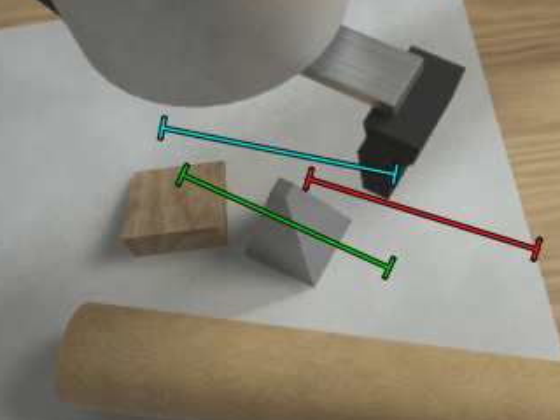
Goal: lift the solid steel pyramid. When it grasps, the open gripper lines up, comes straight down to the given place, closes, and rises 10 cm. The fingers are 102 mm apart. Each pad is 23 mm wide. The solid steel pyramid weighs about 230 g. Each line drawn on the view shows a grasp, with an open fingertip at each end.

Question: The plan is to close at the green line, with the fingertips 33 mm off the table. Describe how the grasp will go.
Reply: It's held firmly, and lifts cleanly.
